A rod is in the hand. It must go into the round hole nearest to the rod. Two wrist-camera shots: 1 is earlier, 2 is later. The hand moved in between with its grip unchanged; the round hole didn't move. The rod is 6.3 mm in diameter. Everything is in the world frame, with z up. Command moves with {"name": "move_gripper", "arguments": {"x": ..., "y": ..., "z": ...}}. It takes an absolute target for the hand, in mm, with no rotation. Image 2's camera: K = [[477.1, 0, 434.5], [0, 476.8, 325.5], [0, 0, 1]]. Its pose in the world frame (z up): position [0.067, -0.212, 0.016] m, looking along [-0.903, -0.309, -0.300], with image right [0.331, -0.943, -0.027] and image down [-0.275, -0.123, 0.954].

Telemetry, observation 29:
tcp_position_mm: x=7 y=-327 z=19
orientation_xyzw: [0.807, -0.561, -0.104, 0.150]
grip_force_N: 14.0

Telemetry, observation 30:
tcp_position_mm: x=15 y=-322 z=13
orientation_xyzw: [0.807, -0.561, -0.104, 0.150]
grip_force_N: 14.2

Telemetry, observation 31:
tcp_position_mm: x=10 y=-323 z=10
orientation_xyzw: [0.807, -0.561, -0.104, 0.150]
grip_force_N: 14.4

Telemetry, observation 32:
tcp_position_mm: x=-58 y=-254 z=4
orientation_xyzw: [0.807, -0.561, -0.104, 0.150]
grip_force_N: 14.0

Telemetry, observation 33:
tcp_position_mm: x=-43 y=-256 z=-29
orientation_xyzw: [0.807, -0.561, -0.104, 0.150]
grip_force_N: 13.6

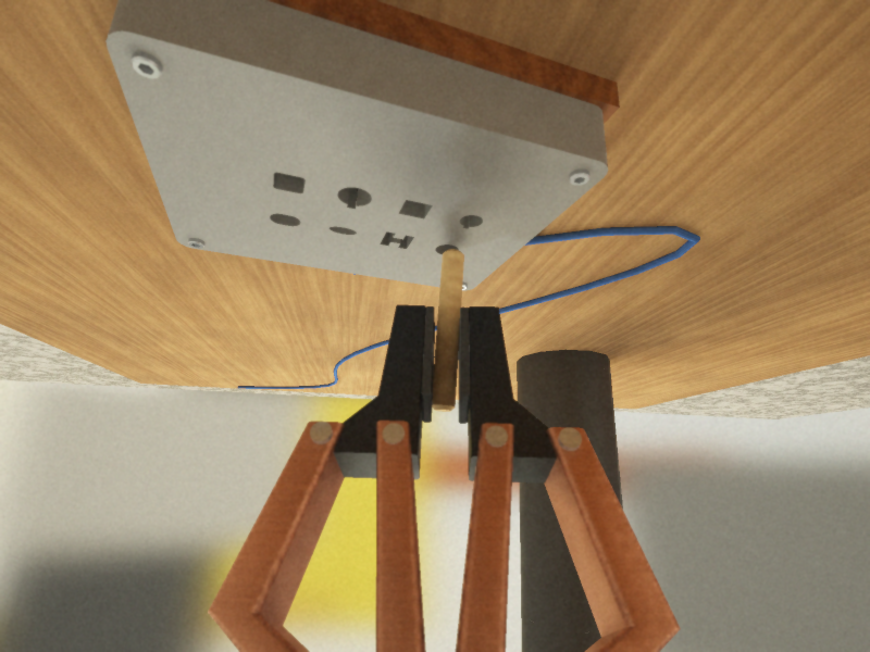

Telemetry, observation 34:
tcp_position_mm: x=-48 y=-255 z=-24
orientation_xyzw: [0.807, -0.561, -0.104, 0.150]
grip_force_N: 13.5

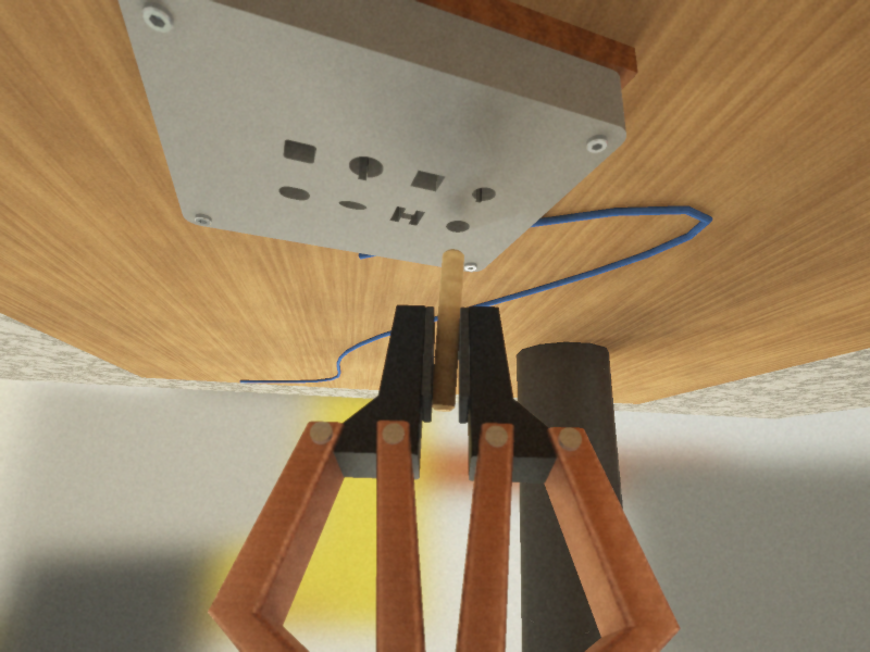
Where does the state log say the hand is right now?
x=-48 y=-255 z=-24

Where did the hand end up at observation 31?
x=10 y=-323 z=10

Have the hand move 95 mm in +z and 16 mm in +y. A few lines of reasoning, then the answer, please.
Now at x=-48 y=-255 z=-24
Move by x=0 y=16 z=95
x: -48 + 0 = -48
y: -255 + 16 = -239
z: -24 + 95 = 71
Answer: {"name": "move_gripper", "arguments": {"x": -48, "y": -239, "z": 71}}
